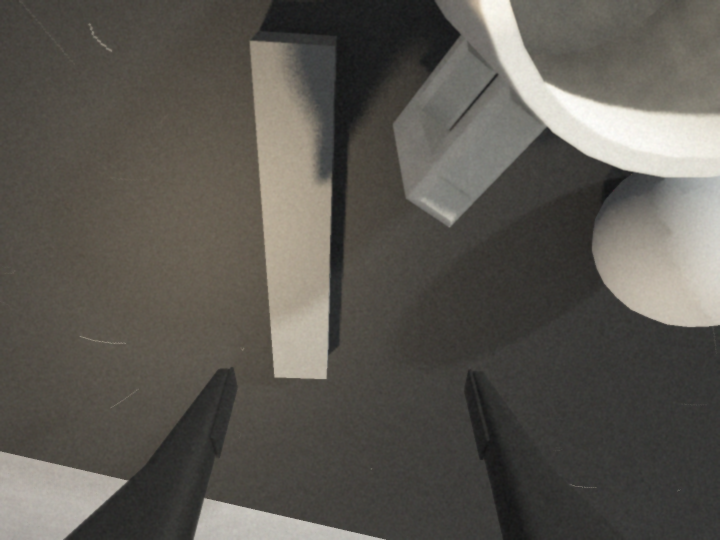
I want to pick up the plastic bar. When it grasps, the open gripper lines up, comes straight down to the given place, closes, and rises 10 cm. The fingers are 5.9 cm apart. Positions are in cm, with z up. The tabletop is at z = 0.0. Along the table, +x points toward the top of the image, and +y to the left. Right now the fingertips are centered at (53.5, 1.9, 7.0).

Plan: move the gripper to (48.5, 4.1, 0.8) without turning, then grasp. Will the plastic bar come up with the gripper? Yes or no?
Yes

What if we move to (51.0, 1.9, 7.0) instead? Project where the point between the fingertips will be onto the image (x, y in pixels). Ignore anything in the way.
(352, 436)
